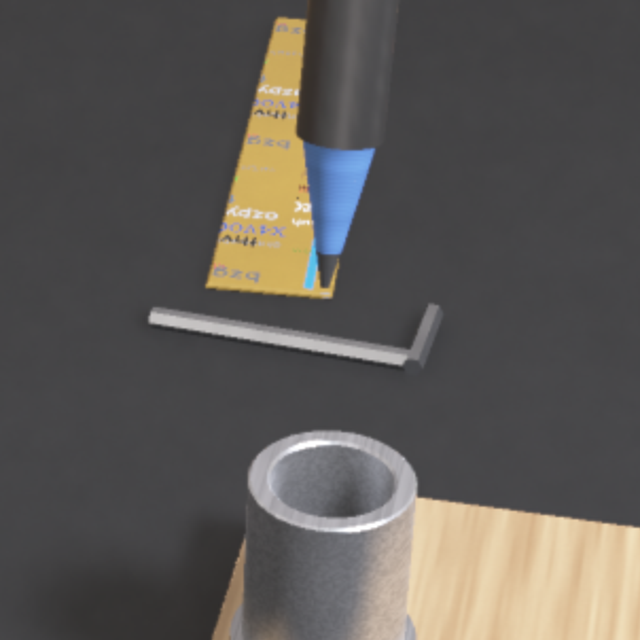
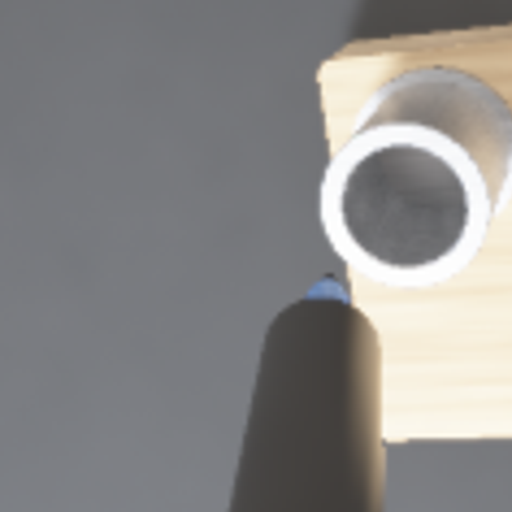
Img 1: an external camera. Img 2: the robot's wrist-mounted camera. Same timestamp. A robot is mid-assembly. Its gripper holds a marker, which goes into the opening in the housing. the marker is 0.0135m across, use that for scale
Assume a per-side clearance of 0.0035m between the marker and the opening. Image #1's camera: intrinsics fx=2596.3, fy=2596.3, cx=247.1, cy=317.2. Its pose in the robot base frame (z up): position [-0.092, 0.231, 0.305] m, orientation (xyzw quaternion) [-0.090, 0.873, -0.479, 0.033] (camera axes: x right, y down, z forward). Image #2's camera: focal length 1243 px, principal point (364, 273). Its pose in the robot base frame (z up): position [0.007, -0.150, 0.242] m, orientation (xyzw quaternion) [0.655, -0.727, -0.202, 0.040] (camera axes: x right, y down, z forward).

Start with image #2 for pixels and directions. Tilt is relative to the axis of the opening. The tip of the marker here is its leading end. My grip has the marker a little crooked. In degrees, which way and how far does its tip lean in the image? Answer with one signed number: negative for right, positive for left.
12°
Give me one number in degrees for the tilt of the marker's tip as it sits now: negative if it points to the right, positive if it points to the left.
+12°
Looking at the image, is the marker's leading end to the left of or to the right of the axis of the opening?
Left
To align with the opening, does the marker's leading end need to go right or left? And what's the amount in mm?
Right, 3.2 mm
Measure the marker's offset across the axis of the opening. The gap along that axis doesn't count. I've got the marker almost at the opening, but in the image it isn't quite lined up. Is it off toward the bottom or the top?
top
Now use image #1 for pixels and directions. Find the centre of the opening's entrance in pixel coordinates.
(332, 478)
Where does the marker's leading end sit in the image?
(324, 287)
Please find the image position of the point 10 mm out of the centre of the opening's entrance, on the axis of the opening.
(335, 428)
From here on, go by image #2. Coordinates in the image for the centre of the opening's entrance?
(403, 207)
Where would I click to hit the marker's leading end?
(329, 277)
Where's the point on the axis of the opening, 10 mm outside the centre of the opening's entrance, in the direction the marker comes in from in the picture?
(392, 227)
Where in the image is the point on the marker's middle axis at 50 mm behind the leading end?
(311, 460)
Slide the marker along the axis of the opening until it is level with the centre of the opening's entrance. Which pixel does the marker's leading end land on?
(384, 194)
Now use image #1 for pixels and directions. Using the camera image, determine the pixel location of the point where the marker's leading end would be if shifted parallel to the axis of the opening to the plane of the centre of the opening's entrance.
(314, 486)
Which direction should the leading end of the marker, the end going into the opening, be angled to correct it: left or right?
right
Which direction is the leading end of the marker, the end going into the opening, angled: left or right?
left
